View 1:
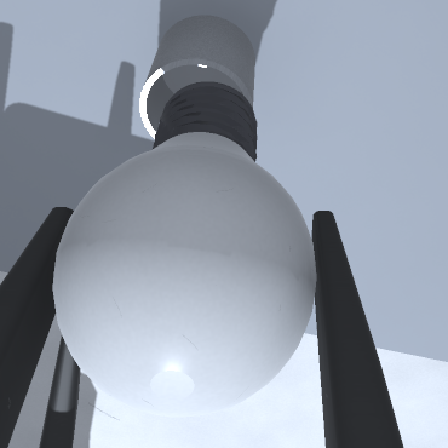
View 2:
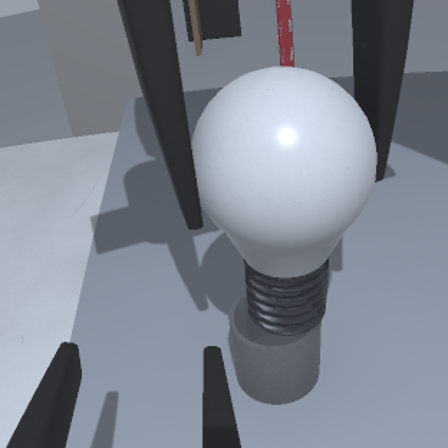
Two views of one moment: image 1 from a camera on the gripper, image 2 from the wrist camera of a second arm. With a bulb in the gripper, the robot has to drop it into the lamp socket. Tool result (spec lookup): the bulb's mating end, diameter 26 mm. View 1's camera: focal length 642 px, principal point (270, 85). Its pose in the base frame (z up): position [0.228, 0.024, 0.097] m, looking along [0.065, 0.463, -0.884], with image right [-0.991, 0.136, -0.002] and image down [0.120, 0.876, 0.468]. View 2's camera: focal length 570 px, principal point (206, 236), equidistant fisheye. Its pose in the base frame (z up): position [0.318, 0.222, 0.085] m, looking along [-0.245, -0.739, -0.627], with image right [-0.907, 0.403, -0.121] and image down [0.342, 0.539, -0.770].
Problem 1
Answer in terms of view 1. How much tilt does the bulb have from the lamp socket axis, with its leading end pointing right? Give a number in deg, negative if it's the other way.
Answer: -0.7
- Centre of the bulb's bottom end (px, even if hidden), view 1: (209, 121)
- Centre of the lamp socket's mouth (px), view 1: (196, 109)
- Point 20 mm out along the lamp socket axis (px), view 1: (187, 150)
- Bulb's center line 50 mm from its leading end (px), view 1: (191, 250)
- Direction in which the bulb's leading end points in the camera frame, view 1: [-0.01, -0.47, 0.88]
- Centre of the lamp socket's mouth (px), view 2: (274, 314)
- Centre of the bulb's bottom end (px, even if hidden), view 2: (287, 308)
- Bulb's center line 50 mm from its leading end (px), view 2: (284, 179)
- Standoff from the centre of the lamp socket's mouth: 0.31 cm
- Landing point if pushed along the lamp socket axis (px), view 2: (287, 314)
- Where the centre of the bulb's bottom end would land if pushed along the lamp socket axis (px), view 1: (210, 115)
